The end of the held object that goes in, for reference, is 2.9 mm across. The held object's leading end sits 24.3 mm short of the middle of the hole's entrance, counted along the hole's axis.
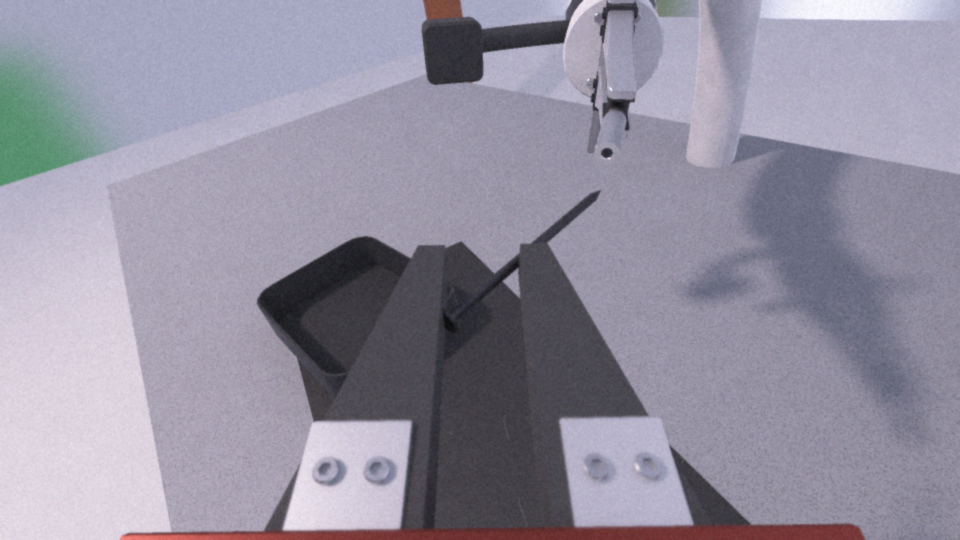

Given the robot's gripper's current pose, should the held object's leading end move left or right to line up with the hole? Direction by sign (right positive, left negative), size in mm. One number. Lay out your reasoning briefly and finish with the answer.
Tip at (600,190), hole at (606,153)
Gap along the axis ≈ 24.3 mm
Pushed straight in, it lands at (609,150)
Its miss has a component of 2.0 px right
Scale that way ≈ 2.94 px/mm
Offset = 2.0 / 2.94 = 0.7 mm
=> -0.7
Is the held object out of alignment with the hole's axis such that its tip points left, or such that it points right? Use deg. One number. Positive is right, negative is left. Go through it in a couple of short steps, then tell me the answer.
Tip at (600,190)
50 mm back along its center line: (495,280)
If it were straight, that would be at (572,312)
The difference has a component of 83.2 px left
At about 4.12 px/mm, that's 83.2 / 4.12 = 20.2 mm
Its rear end leans asin(20.2 / 50) = 24° that way, so its tip points right
=> 24
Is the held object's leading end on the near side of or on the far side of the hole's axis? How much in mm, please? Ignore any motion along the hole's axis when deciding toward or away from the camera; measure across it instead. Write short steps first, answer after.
Tip at (600,190), hole at (606,153)
Gap along the axis ≈ 24.3 mm
Pushed straight in, it lands at (609,150)
Its miss has a component of 3.1 px to the near side
Scale that way ≈ 2.61 px/mm
Offset = 3.1 / 2.61 = 1.2 mm
=> near side, 1.2 mm
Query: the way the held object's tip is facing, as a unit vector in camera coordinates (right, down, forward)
[0.67, -0.55, 0.50]
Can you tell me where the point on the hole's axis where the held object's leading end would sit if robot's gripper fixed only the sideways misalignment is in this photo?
(597,193)
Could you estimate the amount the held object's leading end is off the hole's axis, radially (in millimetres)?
1.4 mm
